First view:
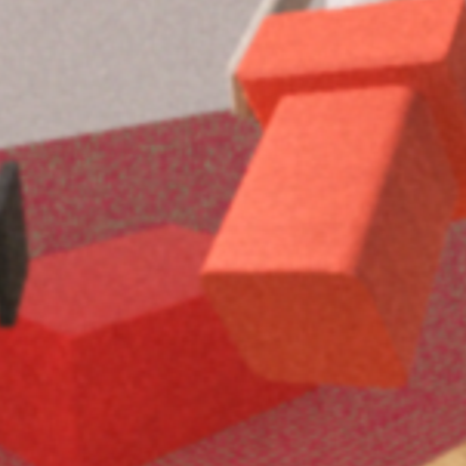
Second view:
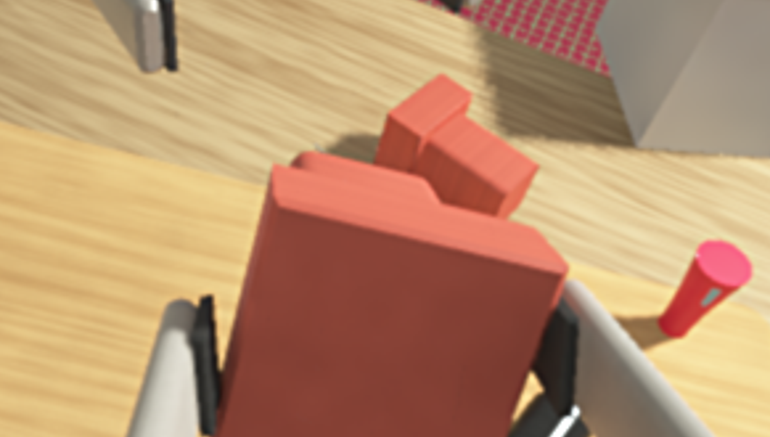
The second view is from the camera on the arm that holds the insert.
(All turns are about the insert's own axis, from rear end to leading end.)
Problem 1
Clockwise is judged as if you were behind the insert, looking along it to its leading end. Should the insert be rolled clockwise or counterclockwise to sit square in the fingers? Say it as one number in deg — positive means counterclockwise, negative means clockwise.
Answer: 17
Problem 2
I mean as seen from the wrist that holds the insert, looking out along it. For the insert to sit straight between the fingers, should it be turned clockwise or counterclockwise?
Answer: counterclockwise
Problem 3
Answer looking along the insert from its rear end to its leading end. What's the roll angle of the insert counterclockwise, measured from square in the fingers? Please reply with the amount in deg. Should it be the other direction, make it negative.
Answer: -17
